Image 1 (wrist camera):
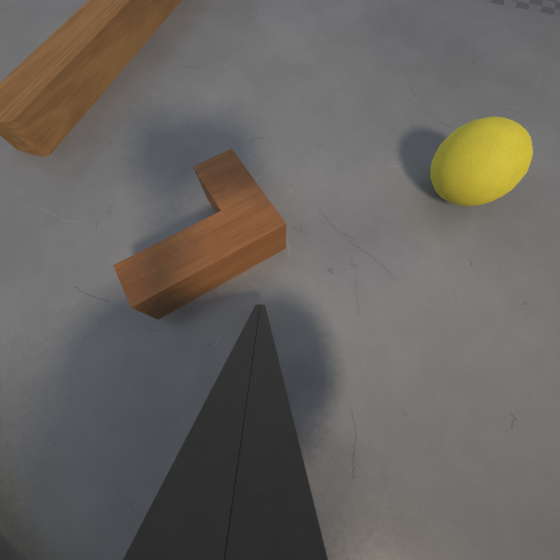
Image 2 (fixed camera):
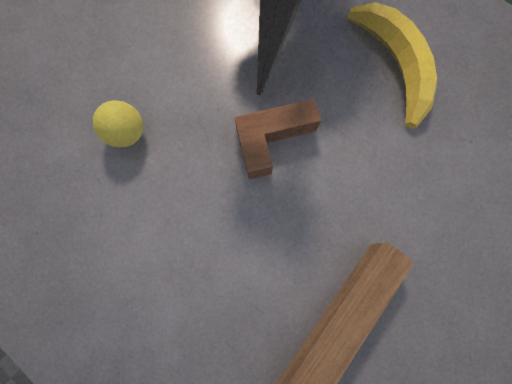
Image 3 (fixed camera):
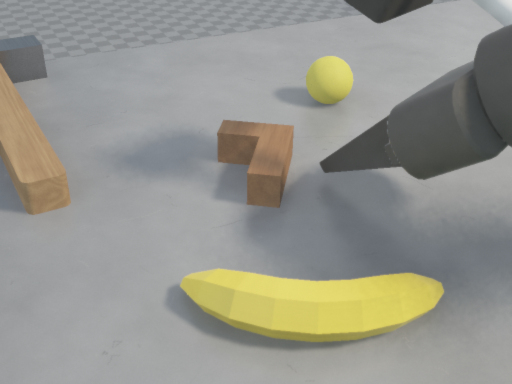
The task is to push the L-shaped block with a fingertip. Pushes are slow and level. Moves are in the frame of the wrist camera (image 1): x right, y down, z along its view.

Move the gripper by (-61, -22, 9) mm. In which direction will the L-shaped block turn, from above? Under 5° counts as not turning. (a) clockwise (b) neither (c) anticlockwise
a

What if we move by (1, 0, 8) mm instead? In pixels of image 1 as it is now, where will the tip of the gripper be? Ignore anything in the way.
(264, 309)

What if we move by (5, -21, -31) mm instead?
(269, 260)
